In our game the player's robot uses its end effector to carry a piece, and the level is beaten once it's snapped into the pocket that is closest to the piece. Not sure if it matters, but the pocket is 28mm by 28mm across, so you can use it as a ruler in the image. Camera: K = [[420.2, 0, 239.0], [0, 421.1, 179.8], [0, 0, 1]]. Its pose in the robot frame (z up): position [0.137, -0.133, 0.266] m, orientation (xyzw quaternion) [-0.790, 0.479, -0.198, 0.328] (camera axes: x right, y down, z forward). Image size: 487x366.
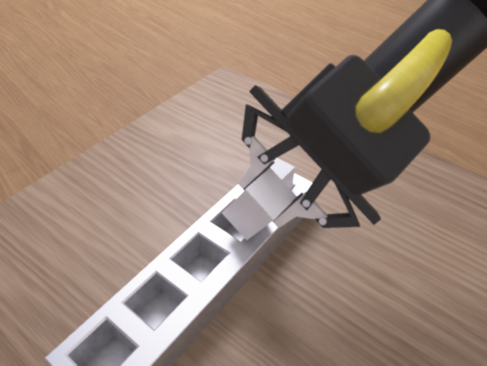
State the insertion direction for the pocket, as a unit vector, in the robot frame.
[0.00, 0.00, -1.00]
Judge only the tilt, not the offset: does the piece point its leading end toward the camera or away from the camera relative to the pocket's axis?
Away
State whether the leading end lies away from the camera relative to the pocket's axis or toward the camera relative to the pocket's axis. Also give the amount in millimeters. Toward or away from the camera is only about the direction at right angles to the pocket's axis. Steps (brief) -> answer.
Leading end at [245, 215], pocket at [237, 218]
Gap along the axis ≈ 9.1 mm
Pushed straight in, it lands at [245, 223]
Its miss has a component of 4.8 px toward the camera
Scale that way ≈ 1.05 px/mm
Offset = 4.8 / 1.05 = 4.6 mm
Answer: 4.6 mm toward
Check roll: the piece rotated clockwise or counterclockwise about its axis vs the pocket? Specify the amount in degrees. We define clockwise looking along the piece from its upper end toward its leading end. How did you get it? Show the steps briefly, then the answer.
Across its leading end, its midline runs from [233, 202] to [257, 229]
Matched to the pocket, that would run from [233, 202] to [257, 228]
So it's rolled about 1° clockwise
Answer: 1 degree clockwise
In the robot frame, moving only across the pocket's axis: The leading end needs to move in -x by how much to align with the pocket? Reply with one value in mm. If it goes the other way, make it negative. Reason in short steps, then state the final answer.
Move right ≈ -5.7 mm, along [0.46, -0.89, 0.00]
Move away from the camera ≈ 4.6 mm, along [0.89, 0.46, 0.00]
x: -5.7 × 0.46 + 4.6 × 0.89 = 1.5 mm
Answer: -1.5
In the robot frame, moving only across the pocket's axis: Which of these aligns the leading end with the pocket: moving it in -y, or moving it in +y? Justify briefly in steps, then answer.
Move right ≈ -5.7 mm, along [0.46, -0.89, 0.00]
Move away from the camera ≈ 4.6 mm, along [0.89, 0.46, 0.00]
y: -5.7 × -0.89 + 4.6 × 0.46 = 7.2 mm
Answer: +y
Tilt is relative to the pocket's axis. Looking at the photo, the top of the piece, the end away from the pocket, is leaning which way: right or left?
right
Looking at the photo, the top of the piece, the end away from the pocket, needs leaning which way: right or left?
left
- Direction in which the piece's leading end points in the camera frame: [-0.37, 0.40, 0.84]
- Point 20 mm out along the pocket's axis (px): [237, 200]
